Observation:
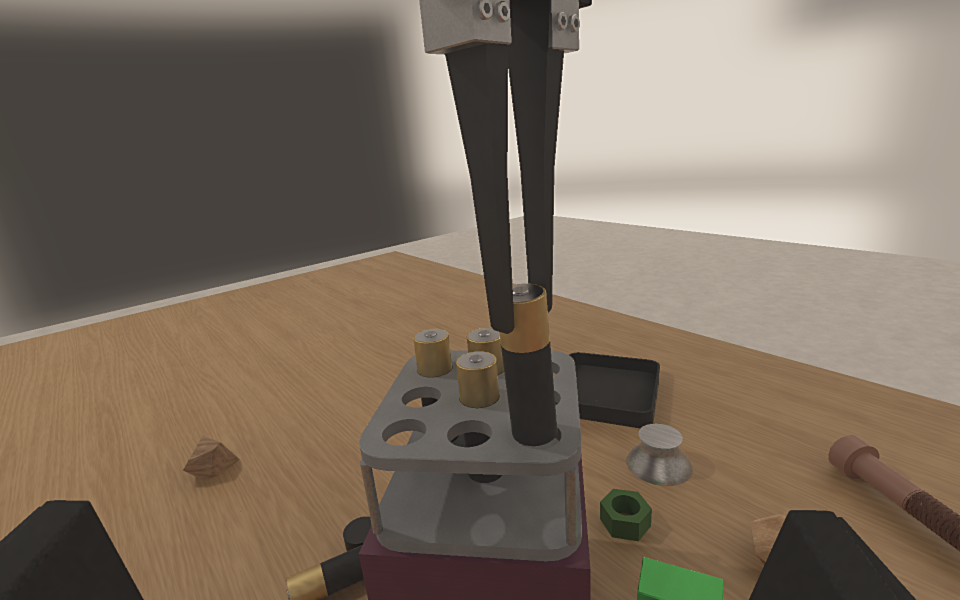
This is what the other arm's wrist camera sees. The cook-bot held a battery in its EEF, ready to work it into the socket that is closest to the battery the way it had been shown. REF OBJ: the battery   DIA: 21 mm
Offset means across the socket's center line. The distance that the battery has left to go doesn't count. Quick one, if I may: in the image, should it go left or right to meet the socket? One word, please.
right

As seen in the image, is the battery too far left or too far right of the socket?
Too far left

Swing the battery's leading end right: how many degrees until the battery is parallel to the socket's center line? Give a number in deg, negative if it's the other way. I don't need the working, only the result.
-3

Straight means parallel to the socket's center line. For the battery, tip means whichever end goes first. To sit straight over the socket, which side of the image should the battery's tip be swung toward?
Left

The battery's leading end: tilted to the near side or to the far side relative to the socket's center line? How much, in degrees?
3° to the far side
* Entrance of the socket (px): (538, 434)
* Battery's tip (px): (534, 431)
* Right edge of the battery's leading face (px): (557, 430)
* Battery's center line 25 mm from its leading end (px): (529, 386)
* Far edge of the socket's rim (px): (537, 421)
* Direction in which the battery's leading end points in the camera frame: [0.13, 0.91, 0.38]

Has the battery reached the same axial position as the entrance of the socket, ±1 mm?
Yes
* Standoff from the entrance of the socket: 0.9 mm
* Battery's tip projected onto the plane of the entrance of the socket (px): (534, 433)
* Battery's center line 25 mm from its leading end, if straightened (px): (532, 384)
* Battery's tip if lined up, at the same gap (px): (537, 433)
